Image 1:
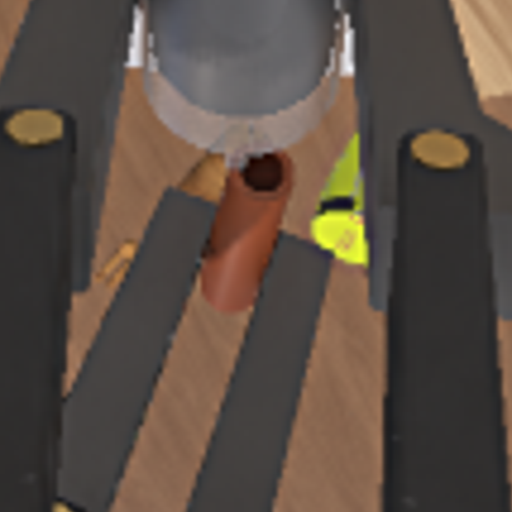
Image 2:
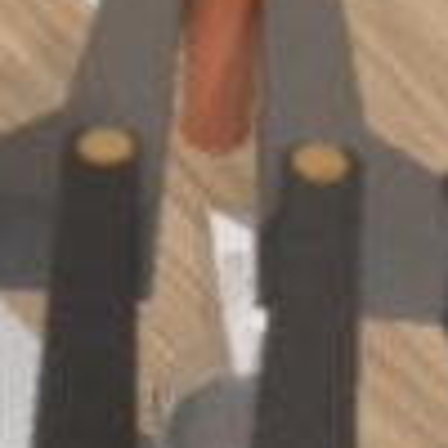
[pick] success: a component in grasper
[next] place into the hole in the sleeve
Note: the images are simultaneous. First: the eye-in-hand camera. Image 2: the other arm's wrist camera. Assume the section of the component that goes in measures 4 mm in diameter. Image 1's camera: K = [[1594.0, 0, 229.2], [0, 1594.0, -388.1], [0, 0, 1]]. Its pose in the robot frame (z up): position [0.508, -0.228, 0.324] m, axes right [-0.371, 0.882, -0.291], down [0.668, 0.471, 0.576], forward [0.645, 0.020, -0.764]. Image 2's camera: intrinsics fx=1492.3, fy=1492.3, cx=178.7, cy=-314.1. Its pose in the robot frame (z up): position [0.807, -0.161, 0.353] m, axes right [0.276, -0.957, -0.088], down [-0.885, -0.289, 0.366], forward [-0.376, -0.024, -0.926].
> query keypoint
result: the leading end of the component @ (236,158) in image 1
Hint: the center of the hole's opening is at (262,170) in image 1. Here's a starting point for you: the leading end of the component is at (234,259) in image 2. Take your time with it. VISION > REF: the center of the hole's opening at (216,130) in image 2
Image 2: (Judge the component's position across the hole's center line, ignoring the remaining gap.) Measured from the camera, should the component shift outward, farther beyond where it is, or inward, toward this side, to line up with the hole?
Outward
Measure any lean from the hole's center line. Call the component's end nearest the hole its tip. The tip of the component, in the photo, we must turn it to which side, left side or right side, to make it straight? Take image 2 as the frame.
right
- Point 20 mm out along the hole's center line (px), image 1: (286,85)
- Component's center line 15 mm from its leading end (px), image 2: (241,361)
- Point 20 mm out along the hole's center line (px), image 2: (209,261)
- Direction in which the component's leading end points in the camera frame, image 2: [-0.07, -0.95, -0.30]
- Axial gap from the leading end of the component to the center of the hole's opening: 13 mm
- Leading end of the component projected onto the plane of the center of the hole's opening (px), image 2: (239,172)
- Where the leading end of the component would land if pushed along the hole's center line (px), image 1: (222,211)
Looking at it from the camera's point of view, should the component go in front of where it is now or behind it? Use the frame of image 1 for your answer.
behind
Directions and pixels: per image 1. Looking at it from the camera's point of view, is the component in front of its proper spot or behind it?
front
